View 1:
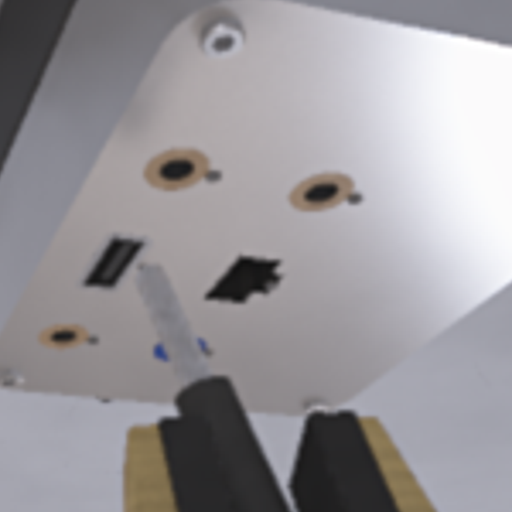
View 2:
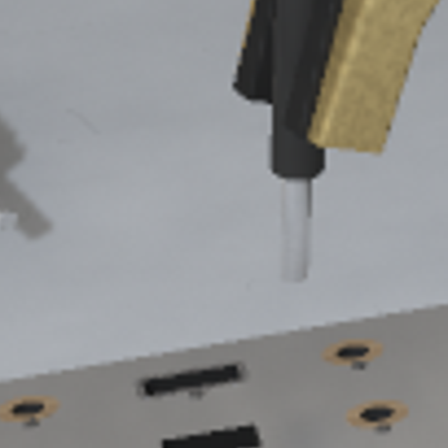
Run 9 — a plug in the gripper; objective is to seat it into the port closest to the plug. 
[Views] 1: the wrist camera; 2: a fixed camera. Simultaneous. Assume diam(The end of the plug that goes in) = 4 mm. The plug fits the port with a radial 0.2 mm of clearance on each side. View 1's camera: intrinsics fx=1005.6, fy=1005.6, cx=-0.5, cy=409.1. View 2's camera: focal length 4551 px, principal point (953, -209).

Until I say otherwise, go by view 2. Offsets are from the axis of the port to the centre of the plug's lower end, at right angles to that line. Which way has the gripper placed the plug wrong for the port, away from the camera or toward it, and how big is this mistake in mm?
Away from the camera, 1.8 mm.

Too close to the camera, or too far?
Too far.

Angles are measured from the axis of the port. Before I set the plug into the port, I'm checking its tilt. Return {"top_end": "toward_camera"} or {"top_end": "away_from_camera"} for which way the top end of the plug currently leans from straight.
{"top_end": "toward_camera"}

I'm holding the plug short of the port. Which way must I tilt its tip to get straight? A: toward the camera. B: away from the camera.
A

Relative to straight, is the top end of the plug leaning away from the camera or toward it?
It leans 13 degrees toward the camera.

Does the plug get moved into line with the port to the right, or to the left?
right

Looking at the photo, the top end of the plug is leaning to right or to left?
right
